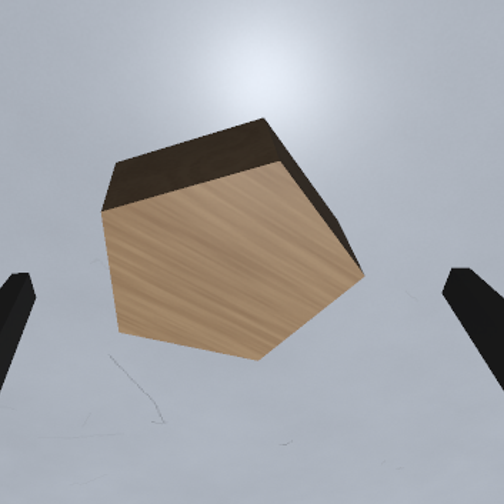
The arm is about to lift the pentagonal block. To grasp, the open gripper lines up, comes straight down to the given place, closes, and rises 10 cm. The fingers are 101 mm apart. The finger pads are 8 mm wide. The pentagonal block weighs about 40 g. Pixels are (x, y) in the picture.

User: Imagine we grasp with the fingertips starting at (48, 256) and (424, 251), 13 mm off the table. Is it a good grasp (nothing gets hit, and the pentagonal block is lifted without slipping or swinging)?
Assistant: Yes.
